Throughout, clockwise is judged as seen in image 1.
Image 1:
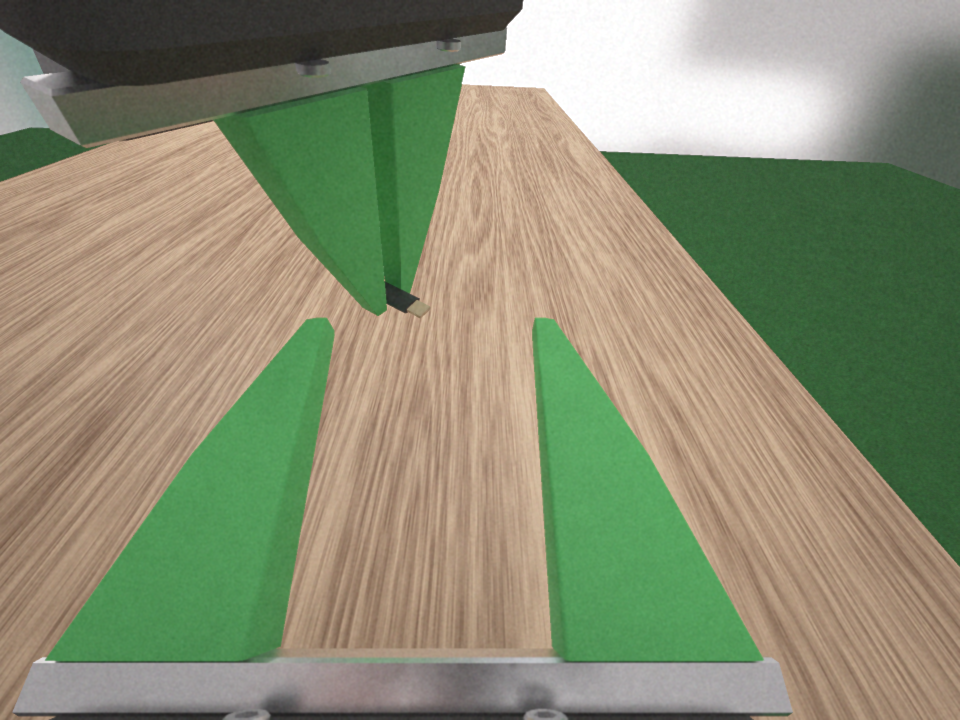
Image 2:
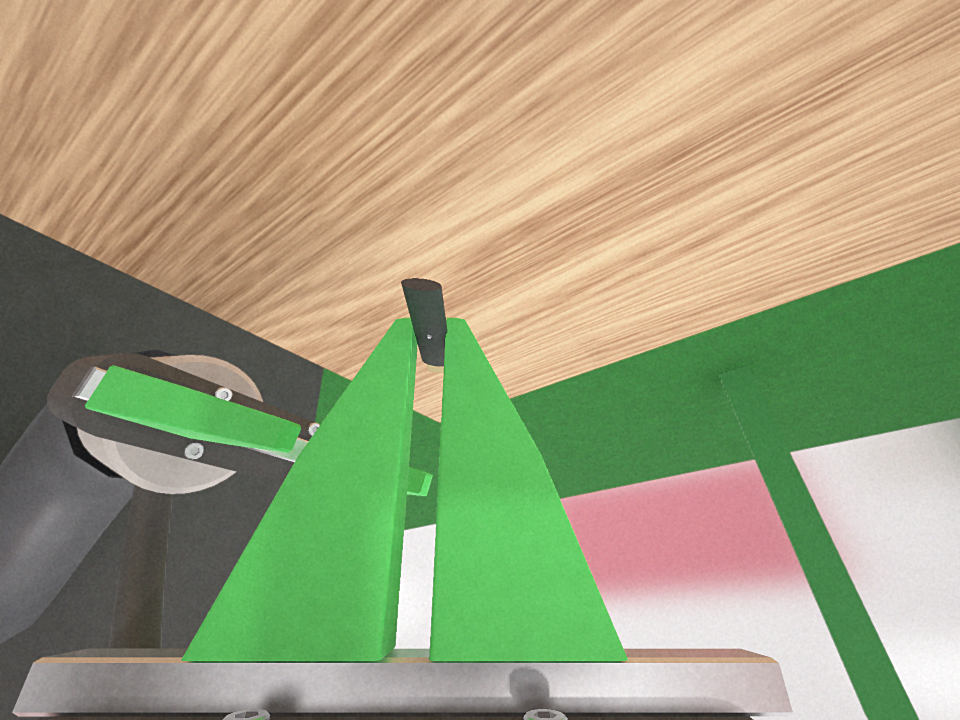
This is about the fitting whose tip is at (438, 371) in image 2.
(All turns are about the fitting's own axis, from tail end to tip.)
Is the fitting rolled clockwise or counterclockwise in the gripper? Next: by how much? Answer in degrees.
8.1° counterclockwise
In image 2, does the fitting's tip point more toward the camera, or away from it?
Away
